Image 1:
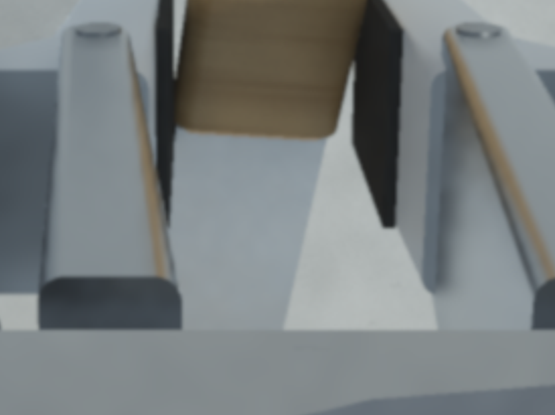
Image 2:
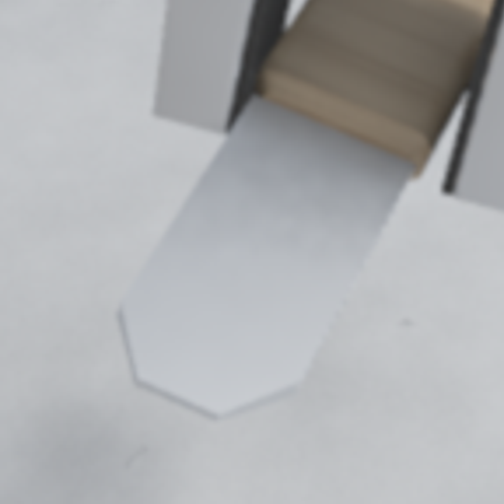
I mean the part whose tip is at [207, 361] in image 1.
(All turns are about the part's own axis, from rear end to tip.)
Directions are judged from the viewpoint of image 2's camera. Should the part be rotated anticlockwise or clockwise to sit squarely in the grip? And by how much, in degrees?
4 degrees anticlockwise
